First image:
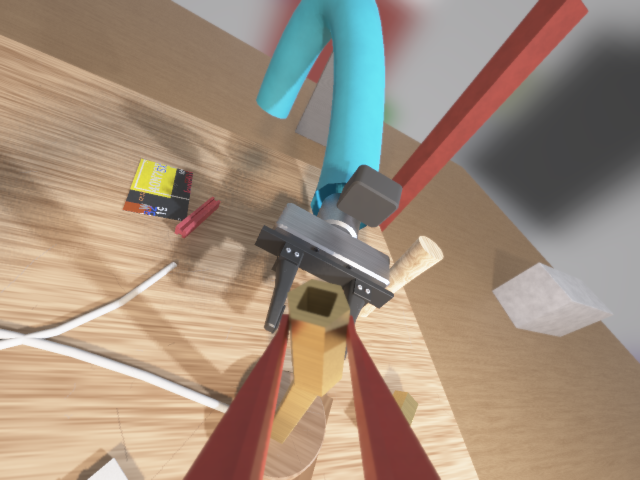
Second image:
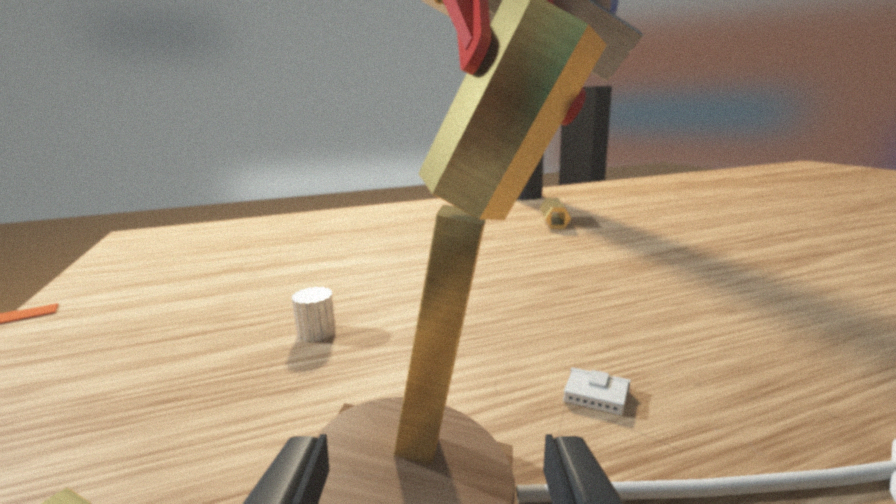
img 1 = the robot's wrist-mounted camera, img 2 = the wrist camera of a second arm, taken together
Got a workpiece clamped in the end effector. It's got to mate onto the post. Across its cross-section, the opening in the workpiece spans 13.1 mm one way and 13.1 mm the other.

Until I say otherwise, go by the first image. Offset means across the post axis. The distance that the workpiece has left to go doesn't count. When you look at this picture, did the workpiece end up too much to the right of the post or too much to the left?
right
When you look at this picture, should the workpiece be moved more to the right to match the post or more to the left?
left
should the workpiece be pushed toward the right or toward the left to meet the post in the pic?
toward the left
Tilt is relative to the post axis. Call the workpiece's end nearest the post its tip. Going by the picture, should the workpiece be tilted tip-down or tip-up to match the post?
tip-up
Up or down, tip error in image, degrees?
Down 5°
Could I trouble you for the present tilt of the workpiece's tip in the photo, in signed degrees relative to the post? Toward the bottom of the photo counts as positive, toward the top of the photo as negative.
+5°
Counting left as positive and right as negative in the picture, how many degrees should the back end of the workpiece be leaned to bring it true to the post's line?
-16°
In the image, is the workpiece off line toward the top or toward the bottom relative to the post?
Toward the top
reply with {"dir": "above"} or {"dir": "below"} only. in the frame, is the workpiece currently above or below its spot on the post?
{"dir": "above"}
